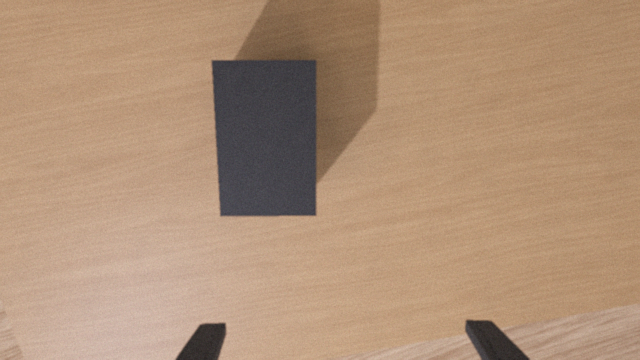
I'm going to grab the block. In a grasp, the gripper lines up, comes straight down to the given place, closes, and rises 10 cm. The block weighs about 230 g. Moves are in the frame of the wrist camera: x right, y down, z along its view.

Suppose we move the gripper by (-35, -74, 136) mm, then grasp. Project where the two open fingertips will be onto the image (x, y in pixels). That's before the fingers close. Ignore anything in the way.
(214, 130) and (334, 130)

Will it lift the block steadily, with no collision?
Yes
